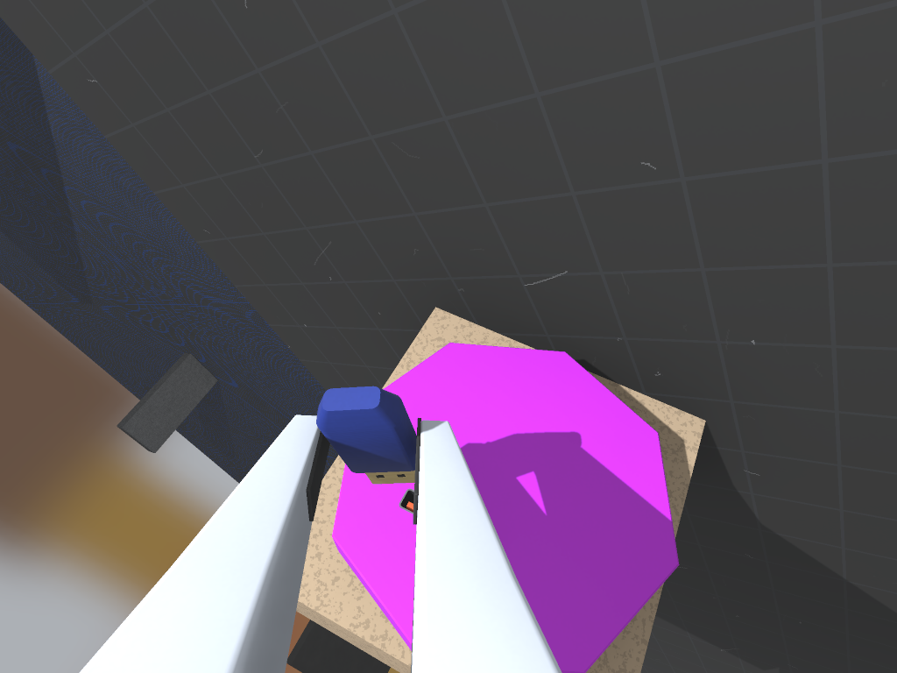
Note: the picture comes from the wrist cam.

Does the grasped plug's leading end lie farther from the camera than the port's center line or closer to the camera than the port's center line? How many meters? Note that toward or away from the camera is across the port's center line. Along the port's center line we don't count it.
0.004 m farther
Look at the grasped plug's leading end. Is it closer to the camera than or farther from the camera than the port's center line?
Farther
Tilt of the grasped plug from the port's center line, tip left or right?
Right
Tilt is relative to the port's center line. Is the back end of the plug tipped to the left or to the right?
left
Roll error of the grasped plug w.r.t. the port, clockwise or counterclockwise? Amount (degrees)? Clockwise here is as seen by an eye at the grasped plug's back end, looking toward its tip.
26.0° counterclockwise
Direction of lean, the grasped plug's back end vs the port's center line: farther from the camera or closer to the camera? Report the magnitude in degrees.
0.6° closer
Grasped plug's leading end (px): [395, 475]
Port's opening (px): [424, 507]
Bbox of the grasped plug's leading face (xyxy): [372, 465, 419, 484]
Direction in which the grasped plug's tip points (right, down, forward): [0.13, 0.55, 0.83]
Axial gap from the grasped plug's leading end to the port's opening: 0.014 m
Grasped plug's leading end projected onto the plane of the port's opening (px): [397, 494]
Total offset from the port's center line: 0.008 m
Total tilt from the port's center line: 9.6°
